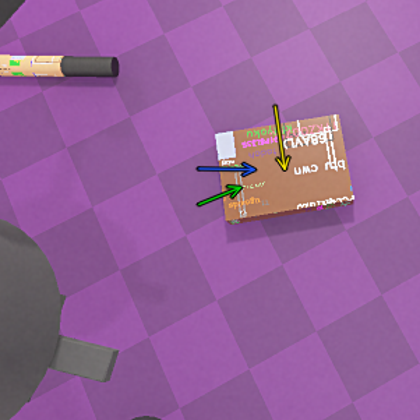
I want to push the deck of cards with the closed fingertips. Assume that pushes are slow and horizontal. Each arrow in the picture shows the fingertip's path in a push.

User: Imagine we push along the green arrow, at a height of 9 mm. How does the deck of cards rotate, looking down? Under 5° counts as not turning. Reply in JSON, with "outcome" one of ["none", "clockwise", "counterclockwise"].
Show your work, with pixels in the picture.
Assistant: The push goes from [198, 204] to [240, 187].
In the picture, it goes mostly right.
The center of mass is at [284, 169].
The push's line passes through the center of mass.
Pushing right, through the center of mass, slides it with almost no turn.
Answer: {"outcome": "none"}
